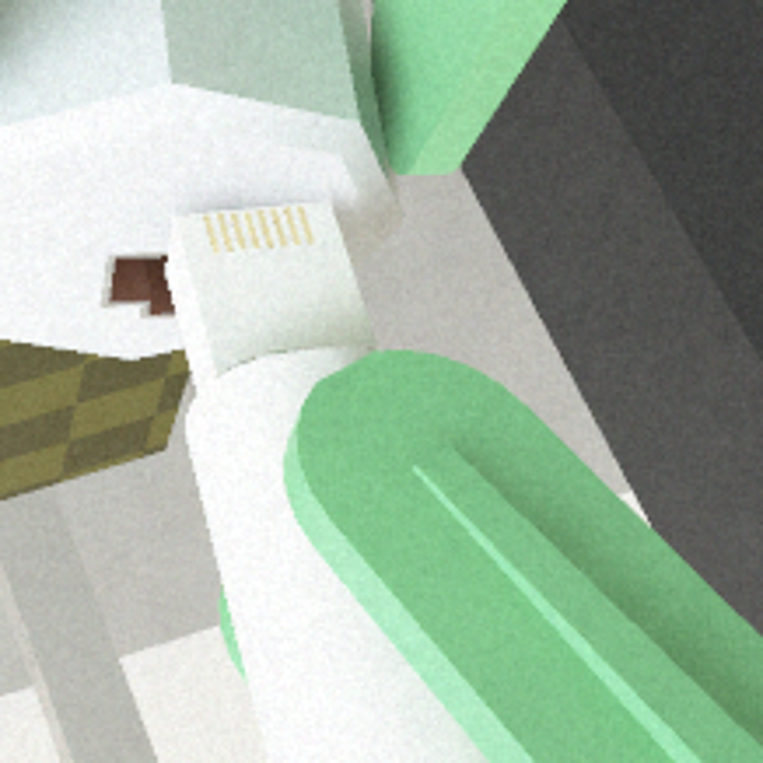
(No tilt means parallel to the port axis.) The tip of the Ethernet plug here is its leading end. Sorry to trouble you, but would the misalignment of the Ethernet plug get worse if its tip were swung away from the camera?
Yes
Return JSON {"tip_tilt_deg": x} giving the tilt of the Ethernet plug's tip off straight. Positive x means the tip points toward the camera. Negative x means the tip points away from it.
{"tip_tilt_deg": -7}
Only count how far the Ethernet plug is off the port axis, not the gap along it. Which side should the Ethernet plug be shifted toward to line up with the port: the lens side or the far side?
the far side
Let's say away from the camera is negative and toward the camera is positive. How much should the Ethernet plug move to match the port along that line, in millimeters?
-8.3 mm
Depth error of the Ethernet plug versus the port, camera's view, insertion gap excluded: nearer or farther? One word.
nearer
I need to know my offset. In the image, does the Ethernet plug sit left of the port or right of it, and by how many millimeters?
Right of it, 4.6 mm
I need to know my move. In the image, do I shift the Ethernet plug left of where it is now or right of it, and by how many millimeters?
Left of it, 4.6 mm
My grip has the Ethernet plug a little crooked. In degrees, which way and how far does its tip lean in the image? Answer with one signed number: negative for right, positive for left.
6°
